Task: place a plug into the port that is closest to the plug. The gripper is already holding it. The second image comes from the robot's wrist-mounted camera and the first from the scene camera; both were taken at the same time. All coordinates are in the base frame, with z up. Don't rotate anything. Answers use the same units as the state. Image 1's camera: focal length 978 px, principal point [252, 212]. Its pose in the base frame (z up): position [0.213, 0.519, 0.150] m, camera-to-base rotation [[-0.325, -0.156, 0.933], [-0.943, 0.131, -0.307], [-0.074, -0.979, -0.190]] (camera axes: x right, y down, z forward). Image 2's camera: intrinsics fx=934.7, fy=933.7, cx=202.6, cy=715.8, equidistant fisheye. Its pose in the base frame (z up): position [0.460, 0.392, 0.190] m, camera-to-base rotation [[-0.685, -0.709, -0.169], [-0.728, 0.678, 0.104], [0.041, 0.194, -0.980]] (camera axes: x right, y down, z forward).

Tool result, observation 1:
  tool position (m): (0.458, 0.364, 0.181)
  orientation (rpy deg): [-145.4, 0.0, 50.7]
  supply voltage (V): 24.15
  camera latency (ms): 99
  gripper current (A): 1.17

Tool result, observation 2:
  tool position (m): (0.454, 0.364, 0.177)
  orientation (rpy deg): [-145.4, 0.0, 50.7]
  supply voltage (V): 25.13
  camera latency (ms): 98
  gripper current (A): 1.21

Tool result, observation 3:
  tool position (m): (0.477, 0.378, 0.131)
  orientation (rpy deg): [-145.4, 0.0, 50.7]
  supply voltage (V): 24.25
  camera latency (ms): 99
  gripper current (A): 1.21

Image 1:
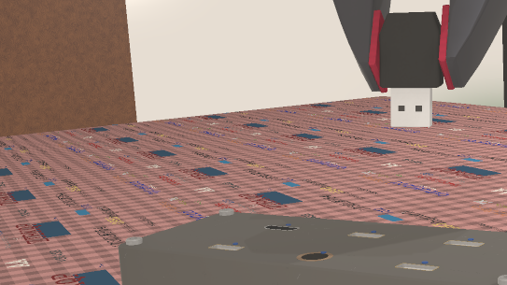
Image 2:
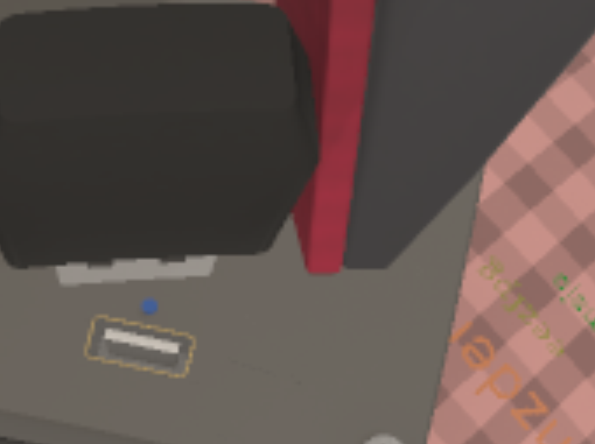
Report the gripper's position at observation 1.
(0.458, 0.364, 0.181)

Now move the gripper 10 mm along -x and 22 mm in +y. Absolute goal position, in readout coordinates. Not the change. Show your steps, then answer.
Now at (0.477, 0.378, 0.131)
Move by (-0.010, 0.022, 0.000)
x: 0.477 - 0.010 = 0.467
y: 0.378 + 0.022 = 0.400
z: 0.131 + 0.000 = 0.131
Final answer: (0.467, 0.400, 0.131)
